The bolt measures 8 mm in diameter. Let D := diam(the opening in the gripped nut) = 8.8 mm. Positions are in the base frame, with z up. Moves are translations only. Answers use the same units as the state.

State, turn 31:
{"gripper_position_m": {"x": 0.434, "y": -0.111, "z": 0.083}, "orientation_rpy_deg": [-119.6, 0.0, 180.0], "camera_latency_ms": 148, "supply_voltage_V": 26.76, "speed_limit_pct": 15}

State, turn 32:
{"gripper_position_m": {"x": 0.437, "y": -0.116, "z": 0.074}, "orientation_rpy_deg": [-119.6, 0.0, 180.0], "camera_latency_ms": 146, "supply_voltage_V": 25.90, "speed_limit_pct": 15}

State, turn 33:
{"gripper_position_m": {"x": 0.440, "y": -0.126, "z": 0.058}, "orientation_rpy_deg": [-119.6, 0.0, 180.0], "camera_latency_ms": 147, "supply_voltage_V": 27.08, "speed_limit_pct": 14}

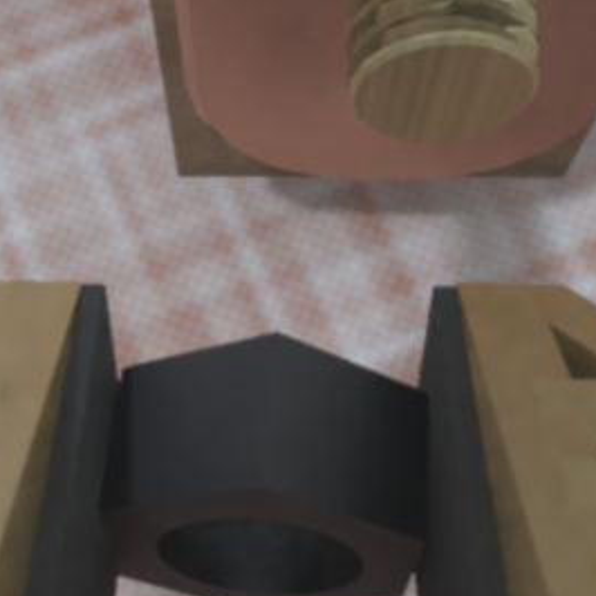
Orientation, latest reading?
[-119.6, 0.0, 180.0]
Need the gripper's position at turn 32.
{"x": 0.437, "y": -0.116, "z": 0.074}
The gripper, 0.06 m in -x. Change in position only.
{"x": -0.060, "y": 0.000, "z": 0.000}
